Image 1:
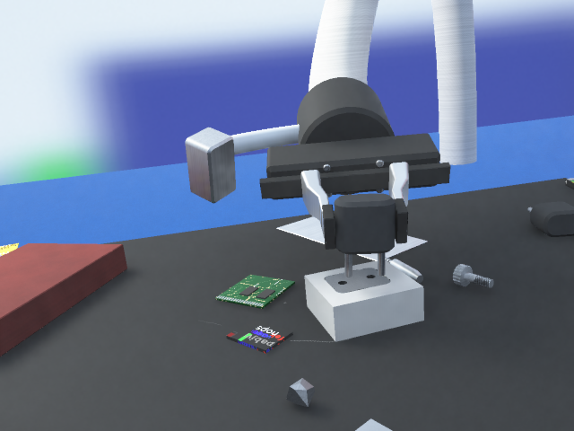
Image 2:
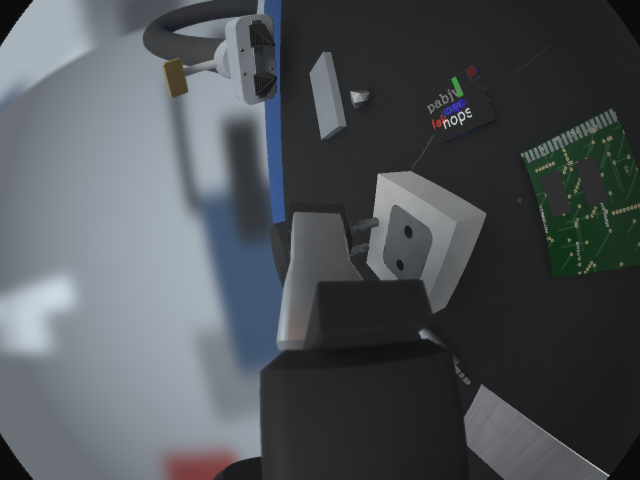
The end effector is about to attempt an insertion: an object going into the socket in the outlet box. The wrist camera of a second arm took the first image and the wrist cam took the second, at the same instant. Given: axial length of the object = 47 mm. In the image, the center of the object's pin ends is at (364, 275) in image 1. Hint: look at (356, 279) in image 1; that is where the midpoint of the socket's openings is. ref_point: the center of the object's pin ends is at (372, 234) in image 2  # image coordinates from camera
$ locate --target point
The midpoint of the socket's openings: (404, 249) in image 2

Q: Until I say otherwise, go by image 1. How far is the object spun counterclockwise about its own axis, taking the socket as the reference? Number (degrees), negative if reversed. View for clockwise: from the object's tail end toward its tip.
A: -18
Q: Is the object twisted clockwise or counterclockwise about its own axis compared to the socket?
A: clockwise
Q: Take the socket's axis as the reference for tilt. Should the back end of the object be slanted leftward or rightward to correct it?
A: It should be slanted leftward.
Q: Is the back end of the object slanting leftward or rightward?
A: It slants rightward.
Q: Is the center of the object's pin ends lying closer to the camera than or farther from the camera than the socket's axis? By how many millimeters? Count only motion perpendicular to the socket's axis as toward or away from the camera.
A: closer, 14 mm
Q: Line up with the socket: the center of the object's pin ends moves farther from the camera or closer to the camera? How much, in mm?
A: farther, 14 mm
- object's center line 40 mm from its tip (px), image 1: (364, 209)
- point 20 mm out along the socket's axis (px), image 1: (355, 249)
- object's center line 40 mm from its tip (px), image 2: (291, 256)
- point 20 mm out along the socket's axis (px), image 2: (367, 260)
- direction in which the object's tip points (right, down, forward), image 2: [0.93, -0.24, 0.27]
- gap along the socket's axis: 9 mm
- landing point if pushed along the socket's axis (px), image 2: (386, 231)
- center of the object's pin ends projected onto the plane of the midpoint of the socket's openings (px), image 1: (365, 288)
